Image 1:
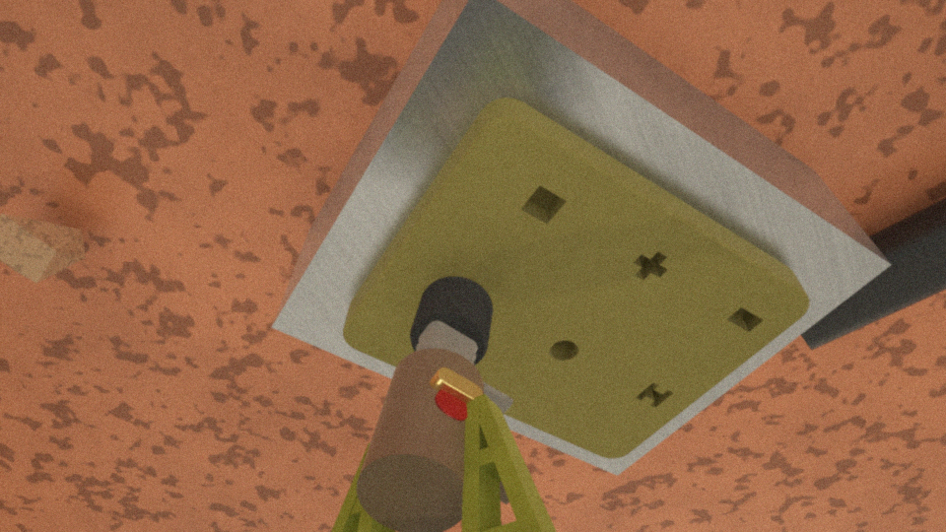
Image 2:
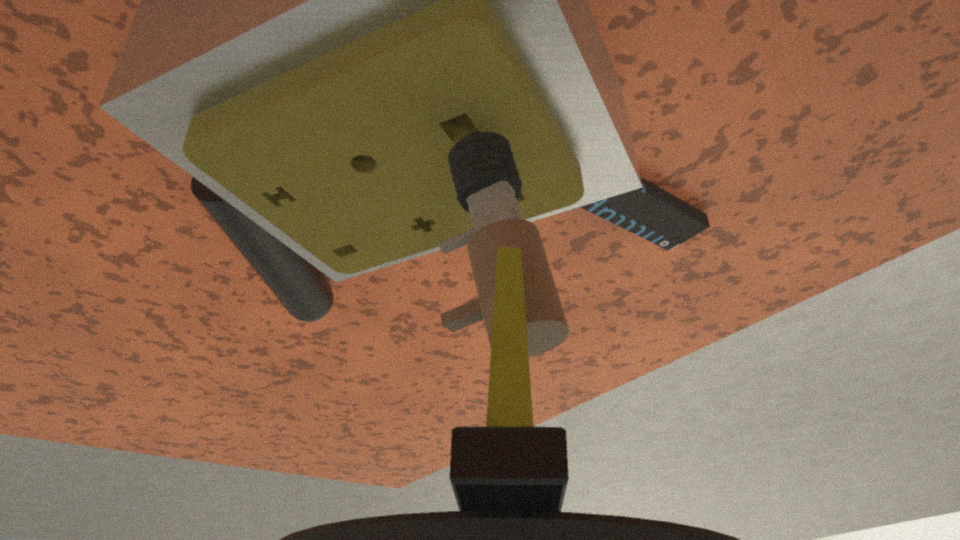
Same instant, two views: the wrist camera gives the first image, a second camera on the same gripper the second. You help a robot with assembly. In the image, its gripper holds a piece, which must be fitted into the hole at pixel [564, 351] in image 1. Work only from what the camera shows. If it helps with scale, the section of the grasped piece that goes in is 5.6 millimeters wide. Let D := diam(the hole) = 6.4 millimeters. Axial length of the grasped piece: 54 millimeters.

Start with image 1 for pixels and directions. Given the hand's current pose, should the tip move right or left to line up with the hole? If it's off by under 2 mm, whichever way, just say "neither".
Right
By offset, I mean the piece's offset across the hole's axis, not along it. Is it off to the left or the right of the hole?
left
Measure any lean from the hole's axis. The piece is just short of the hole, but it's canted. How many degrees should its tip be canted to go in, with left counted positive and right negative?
+4°
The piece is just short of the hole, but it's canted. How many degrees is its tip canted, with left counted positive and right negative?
-4°
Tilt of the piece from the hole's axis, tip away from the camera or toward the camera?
Away
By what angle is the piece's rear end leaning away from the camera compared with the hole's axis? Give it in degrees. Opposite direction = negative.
-9
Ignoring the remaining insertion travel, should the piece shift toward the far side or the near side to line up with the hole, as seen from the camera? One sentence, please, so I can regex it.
It should shift toward the far side.
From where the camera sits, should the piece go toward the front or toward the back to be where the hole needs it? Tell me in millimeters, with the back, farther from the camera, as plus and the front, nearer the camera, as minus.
+20.0 mm
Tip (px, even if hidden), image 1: (459, 294)
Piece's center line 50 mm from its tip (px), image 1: (417, 474)
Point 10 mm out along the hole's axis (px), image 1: (568, 384)
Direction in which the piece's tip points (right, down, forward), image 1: [0.10, -0.48, 0.87]
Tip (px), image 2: (475, 138)
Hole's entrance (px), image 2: (363, 164)
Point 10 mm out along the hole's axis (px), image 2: (361, 195)
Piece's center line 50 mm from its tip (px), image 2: (525, 322)
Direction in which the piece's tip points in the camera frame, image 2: [-0.20, -0.83, 0.52]
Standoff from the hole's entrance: 2.0 mm
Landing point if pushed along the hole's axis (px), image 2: (474, 131)
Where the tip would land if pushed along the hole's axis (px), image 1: (459, 288)
